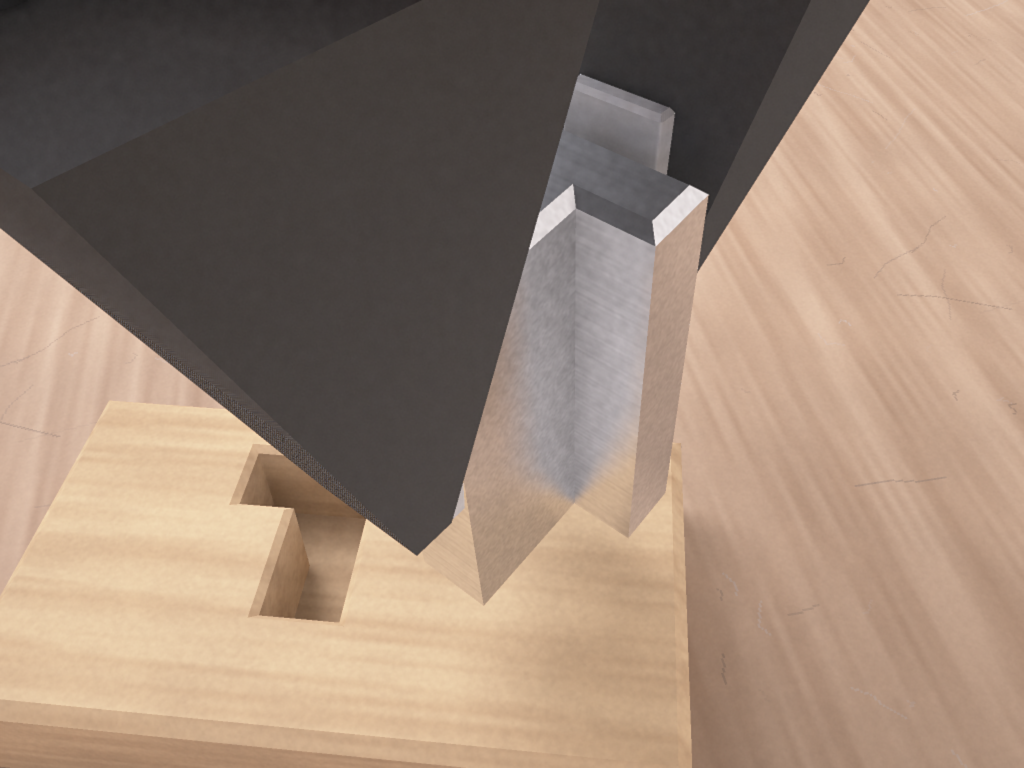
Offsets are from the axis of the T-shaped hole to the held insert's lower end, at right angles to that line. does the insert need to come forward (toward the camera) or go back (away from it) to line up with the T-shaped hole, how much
back, 11.6 mm
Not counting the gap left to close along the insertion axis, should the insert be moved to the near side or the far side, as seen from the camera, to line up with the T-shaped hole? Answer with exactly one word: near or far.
far
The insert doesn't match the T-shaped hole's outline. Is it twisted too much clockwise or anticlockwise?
clockwise
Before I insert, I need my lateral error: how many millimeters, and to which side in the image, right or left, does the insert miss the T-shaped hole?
25.4 mm, right
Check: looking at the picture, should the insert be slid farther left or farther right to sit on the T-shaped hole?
Farther left
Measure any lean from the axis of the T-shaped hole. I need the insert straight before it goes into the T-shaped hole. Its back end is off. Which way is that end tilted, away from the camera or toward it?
Toward the camera.
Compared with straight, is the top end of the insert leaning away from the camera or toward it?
Toward
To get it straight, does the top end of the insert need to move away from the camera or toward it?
Away
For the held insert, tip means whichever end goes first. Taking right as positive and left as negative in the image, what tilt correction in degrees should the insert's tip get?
-3°
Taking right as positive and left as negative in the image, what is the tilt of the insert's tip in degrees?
3°
